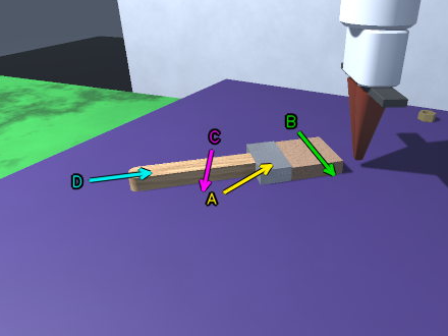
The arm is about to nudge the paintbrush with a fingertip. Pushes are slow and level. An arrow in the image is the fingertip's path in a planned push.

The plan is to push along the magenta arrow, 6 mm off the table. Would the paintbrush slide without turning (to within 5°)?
No.
